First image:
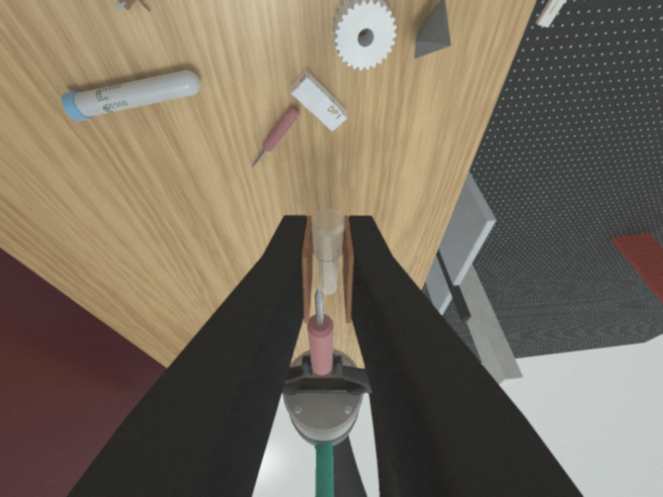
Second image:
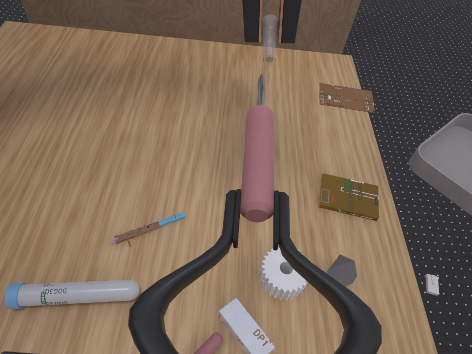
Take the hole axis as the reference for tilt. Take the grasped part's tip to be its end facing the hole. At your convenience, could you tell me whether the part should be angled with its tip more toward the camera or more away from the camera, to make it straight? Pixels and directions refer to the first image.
Toward

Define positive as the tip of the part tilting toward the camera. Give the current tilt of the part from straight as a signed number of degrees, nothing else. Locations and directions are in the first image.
-3.2

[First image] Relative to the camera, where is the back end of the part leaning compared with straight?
Toward the camera

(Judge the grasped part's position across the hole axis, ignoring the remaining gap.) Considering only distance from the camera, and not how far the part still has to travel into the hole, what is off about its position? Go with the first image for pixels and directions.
It is too far from the camera

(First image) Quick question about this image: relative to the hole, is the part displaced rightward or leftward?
It's displaced leftward.
